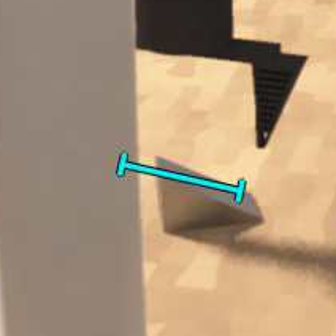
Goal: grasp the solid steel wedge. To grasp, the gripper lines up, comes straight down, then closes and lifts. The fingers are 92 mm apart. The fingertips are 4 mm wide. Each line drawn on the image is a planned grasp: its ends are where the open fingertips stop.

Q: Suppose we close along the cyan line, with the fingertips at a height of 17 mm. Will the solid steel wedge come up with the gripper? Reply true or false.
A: false
